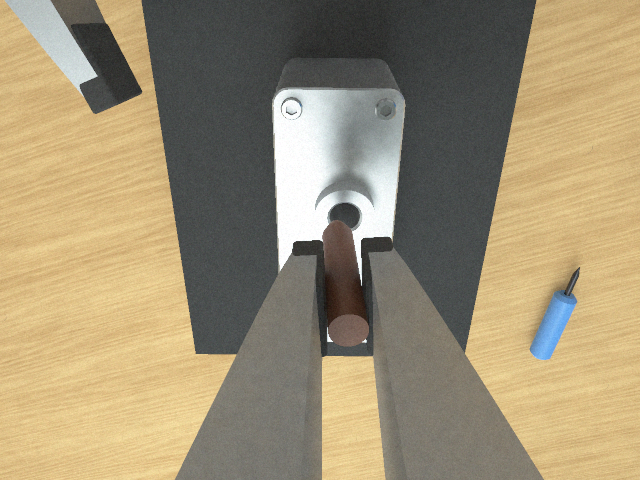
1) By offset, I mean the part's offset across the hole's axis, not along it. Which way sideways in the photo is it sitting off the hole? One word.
left
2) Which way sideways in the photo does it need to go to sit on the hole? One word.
right
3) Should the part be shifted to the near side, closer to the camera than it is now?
No
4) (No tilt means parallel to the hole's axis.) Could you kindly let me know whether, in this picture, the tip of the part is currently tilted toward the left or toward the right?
The tip is tilted toward the left.
